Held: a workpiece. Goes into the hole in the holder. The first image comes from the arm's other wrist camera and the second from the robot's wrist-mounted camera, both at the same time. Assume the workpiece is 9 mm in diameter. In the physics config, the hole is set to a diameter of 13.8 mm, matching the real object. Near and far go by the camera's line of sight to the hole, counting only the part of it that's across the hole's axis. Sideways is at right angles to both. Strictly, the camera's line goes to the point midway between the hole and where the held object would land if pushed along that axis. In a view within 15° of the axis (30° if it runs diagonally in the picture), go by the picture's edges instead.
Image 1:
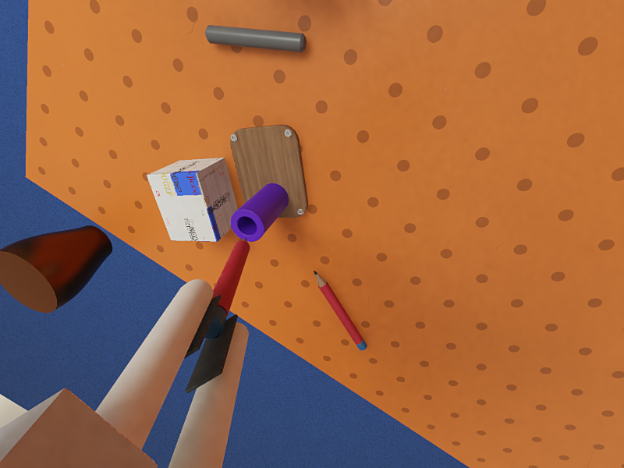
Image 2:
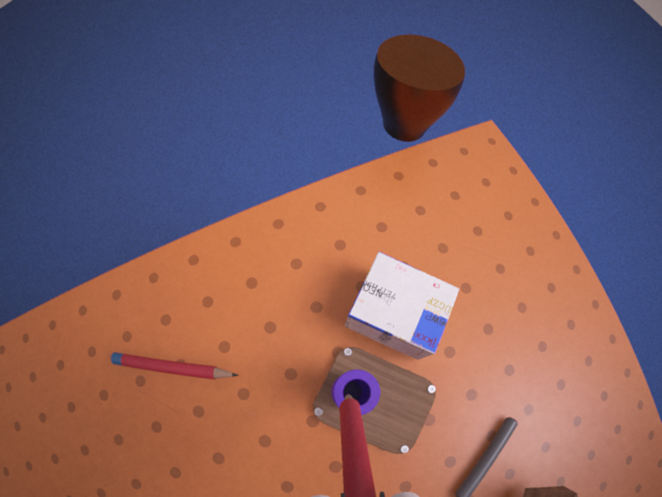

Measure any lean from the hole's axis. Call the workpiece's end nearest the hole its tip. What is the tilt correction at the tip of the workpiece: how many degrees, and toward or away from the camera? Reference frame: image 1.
21° toward the camera
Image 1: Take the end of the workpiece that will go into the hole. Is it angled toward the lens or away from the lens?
Away from the lens
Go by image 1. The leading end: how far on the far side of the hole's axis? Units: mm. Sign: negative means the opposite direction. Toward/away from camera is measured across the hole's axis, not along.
1
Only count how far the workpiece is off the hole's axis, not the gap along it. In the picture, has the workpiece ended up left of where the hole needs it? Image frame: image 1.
No
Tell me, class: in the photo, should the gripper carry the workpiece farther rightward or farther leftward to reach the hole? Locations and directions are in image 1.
It should carry it farther leftward.
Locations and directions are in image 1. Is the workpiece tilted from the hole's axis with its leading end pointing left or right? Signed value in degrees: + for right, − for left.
-7
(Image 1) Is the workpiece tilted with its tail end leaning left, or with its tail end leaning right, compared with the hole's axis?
right
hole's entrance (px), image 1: [246, 226]
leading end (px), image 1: [245, 238]
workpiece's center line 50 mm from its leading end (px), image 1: [231, 273]
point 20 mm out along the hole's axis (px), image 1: [232, 241]
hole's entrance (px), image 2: [356, 392]
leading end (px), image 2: [348, 394]
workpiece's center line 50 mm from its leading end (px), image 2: [354, 447]
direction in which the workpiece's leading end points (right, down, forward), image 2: [0.00, 0.00, 1.00]
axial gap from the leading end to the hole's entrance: 9 mm
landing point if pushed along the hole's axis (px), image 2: [346, 393]
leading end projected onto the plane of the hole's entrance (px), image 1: [251, 232]
